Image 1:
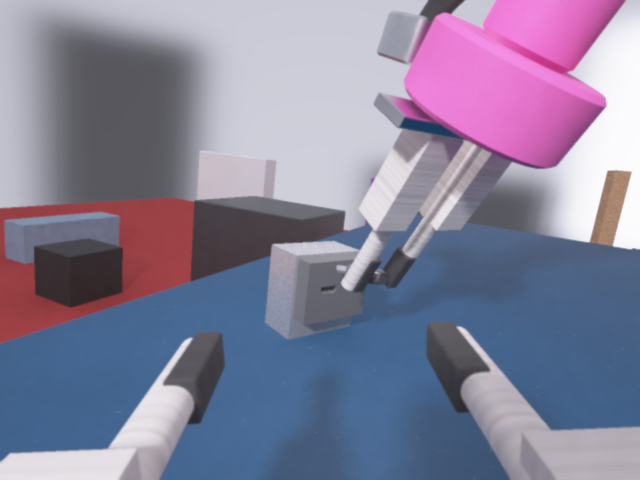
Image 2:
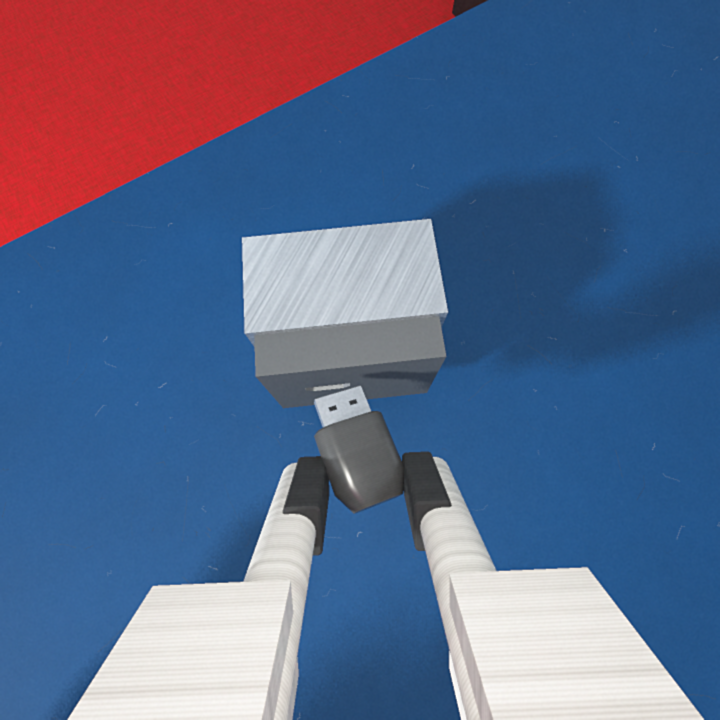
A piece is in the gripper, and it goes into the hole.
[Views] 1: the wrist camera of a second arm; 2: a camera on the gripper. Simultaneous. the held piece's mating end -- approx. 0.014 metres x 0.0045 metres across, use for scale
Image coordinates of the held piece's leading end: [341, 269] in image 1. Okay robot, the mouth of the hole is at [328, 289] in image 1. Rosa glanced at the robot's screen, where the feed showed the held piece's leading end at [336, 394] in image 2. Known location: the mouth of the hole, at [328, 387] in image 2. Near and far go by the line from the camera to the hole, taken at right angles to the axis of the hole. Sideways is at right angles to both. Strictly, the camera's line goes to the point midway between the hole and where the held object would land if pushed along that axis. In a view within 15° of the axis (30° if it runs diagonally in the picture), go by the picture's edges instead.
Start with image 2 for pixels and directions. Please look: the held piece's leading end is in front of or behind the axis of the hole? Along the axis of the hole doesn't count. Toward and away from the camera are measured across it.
In front
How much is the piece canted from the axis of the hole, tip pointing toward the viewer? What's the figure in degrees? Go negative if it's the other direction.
-4.8
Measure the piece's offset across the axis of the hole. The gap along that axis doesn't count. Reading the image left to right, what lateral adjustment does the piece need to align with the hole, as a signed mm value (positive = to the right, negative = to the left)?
-3 mm
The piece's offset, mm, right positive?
3 mm
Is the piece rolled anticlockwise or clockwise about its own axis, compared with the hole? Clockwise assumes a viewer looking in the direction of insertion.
Clockwise
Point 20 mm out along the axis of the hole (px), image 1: [347, 299]
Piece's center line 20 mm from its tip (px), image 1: [367, 274]
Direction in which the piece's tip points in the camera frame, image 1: [-0.80, -0.14, 0.59]
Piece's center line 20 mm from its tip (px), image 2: [361, 459]
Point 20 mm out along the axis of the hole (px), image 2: [333, 448]
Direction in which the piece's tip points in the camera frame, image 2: [-0.36, -0.86, 0.36]
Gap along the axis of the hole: 7 mm
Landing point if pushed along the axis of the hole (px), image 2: [334, 372]
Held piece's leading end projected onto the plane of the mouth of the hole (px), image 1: [335, 266]
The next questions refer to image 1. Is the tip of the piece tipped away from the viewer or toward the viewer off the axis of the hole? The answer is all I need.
Toward
